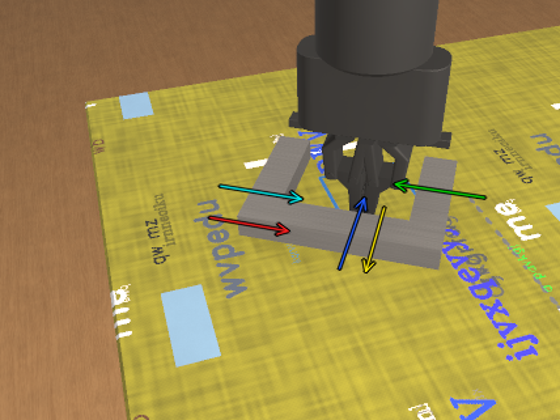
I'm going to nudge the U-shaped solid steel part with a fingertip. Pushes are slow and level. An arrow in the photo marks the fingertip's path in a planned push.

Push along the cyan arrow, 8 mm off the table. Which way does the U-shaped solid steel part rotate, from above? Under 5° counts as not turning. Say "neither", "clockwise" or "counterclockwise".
neither

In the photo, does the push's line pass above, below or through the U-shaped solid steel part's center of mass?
Through it

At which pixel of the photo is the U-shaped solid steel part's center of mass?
(348, 206)

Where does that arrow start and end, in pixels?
From (220, 186) to (300, 199)
